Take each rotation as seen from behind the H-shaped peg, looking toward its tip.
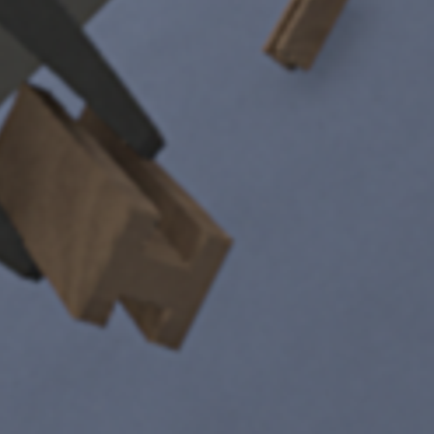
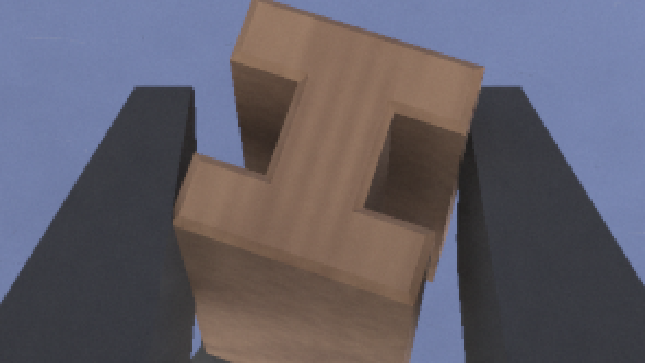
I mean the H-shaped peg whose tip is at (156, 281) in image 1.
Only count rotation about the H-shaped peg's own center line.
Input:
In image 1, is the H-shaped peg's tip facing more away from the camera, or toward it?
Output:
toward
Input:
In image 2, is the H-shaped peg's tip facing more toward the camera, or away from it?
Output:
away
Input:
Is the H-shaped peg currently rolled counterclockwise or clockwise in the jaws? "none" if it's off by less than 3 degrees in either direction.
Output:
clockwise
